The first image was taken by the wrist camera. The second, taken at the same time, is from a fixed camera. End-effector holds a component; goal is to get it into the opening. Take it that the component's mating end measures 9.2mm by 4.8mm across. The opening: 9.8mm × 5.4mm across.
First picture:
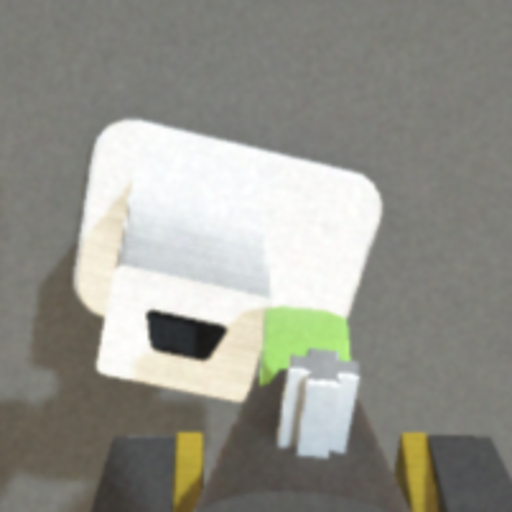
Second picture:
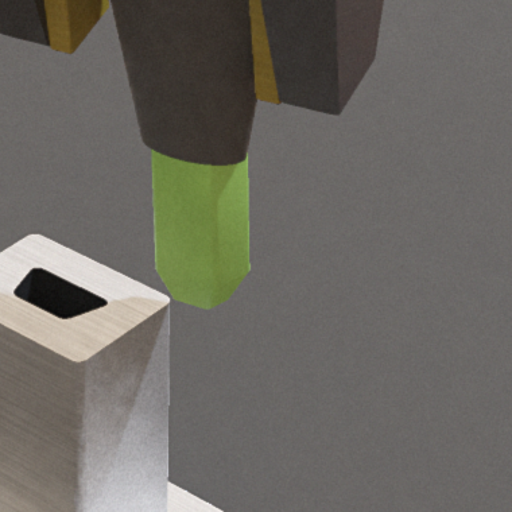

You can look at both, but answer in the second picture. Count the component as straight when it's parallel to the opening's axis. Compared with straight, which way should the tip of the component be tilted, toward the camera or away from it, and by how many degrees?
Away from the camera, 2°
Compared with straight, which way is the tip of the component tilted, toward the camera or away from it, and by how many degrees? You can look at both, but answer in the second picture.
Toward the camera, 2°
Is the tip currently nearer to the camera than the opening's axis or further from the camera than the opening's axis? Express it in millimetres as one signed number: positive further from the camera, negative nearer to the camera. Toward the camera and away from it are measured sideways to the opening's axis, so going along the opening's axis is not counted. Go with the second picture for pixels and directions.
-3
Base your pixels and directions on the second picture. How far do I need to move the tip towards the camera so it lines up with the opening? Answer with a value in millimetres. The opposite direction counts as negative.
-3
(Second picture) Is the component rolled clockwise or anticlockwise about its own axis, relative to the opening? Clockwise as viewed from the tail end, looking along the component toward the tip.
anticlockwise
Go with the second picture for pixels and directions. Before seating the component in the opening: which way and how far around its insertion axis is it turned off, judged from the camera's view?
counterclockwise 8°
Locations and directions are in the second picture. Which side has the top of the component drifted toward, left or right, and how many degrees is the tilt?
Left, 2°
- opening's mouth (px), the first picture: (183, 336)
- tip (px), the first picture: (302, 318)
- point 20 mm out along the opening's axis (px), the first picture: (176, 431)
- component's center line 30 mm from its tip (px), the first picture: (304, 468)
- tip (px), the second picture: (197, 297)
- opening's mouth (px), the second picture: (55, 295)
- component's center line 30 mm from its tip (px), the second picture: (189, 16)
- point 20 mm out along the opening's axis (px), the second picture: (52, 119)
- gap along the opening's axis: 2 mm
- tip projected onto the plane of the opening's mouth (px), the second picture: (197, 314)
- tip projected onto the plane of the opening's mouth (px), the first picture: (301, 310)
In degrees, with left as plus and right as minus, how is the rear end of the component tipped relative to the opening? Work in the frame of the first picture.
+3°
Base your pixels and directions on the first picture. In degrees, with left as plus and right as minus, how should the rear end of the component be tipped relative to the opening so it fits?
-3°
